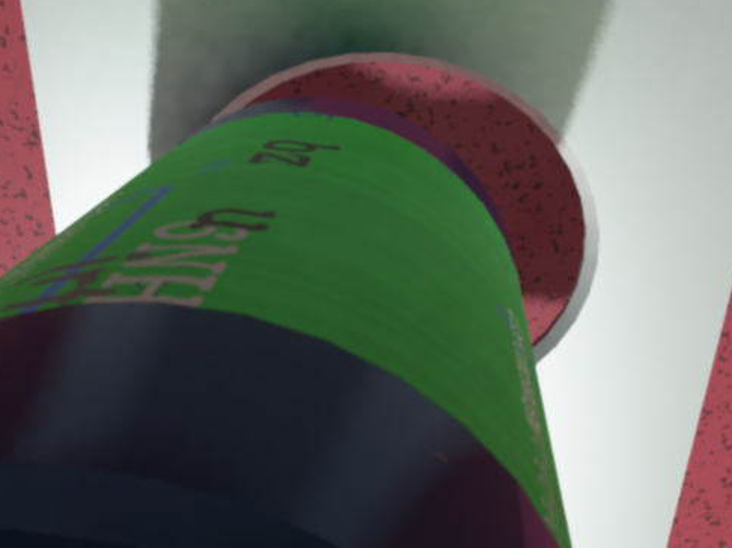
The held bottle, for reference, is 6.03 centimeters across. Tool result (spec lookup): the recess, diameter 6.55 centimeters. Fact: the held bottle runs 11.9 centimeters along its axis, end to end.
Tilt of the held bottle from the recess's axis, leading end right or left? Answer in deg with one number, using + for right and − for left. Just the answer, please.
3
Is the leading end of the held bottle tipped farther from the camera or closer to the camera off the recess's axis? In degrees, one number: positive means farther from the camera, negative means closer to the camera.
16
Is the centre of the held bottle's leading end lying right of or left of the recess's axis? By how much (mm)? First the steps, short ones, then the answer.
Leading end at (318, 290), recess at (384, 252)
Gap along the axis ≈ 10.8 mm
Pushed straight in, it lands at (326, 251)
Its miss has a component of 58.0 px left
Scale that way ≈ 6.19 px/mm
Offset = 58.0 / 6.19 = 9.4 mm
=> left, 9.4 mm
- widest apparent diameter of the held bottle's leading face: 369 px
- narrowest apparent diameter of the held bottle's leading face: 344 px
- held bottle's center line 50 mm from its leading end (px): (257, 454)
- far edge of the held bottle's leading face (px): (294, 454)
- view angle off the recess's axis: 34°
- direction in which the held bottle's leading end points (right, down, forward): [0.00, -0.24, 0.97]
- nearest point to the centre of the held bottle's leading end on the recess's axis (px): (380, 291)
